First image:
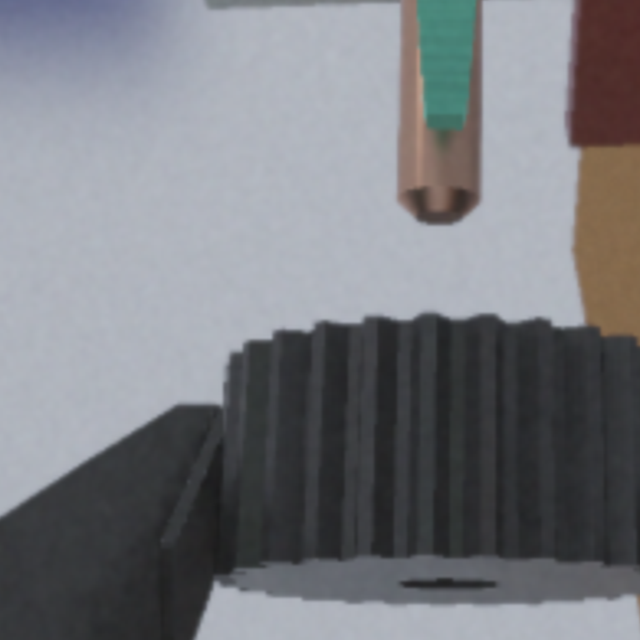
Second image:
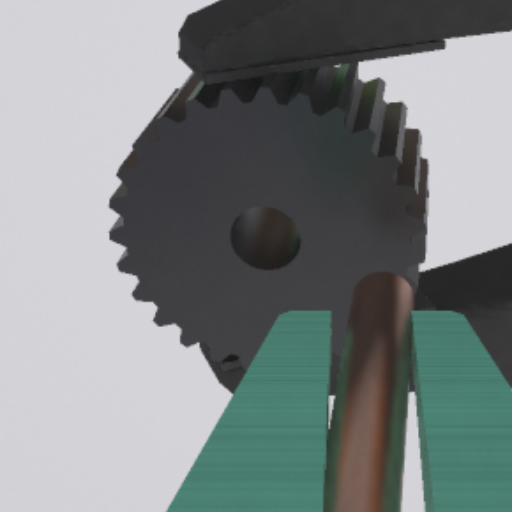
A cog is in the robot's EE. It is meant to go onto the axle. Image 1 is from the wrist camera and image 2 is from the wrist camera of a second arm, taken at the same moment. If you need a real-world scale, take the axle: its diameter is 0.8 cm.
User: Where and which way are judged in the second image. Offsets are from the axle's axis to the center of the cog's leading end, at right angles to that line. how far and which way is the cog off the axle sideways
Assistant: 17.2 mm left

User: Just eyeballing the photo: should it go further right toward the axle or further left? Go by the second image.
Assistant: It should go further right.
